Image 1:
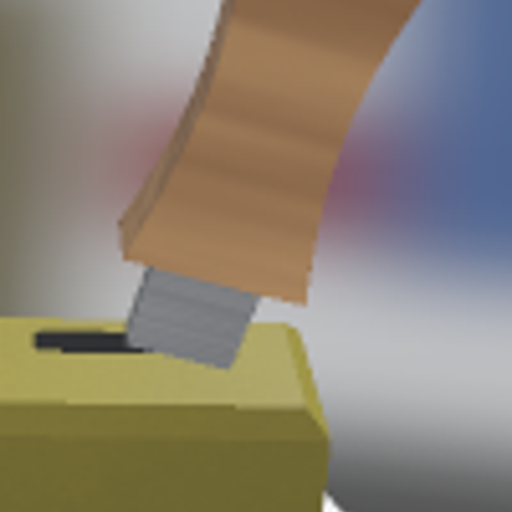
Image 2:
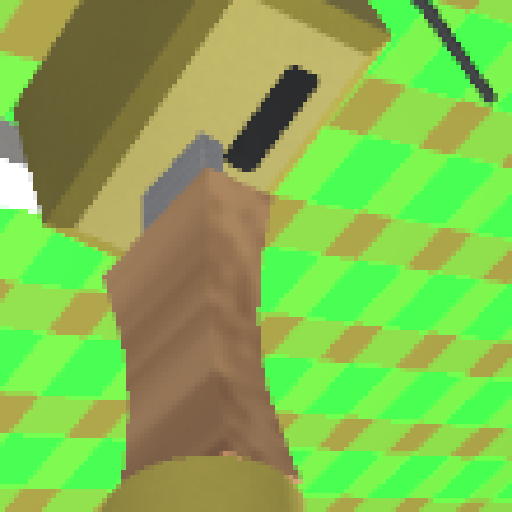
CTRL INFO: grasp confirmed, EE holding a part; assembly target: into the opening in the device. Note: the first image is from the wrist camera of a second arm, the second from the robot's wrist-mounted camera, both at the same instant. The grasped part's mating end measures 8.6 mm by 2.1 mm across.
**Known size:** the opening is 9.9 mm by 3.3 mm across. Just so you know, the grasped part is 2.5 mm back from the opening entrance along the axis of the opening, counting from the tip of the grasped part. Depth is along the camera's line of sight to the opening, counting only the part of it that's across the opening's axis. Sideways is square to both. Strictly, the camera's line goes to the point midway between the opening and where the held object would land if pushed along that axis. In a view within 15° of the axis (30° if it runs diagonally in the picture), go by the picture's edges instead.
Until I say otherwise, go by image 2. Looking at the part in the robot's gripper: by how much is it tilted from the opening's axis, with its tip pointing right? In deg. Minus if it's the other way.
13
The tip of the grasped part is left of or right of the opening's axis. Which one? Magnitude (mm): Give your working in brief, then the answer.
Tip at (180, 169), opening at (270, 120)
Gap along the axis ≈ 2.5 mm
Pushed straight in, it lands at (174, 154)
Its miss has a component of 101.7 px left
Scale that way ≈ 12.63 px/mm
Offset = 101.7 / 12.63 = 8.1 mm
=> Left, 8.1 mm
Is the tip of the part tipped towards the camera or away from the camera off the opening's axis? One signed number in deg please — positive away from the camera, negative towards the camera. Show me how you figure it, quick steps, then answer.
Tip at (180, 169)
30 mm back along its center line: (197, 453)
If it were straight, that would be at (266, 380)
The difference has a component of 50.0 px away from the camera
At about 10.93 px/mm, that's 50.0 / 10.93 = 4.6 mm
Its rear end leans asin(4.6 / 30) = 9° that way, so its tip points towards the camera
=> -9
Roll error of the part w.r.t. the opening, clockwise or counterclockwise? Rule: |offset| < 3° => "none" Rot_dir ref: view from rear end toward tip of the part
none
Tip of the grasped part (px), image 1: (176, 351)
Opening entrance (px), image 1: (94, 341)
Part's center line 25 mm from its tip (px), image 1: (289, 58)
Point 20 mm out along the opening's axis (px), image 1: (102, 113)
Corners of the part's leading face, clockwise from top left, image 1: (125, 331), (225, 357), (228, 370), (126, 345)
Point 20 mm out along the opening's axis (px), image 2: (335, 246)
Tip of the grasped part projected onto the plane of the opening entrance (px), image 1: (174, 378)
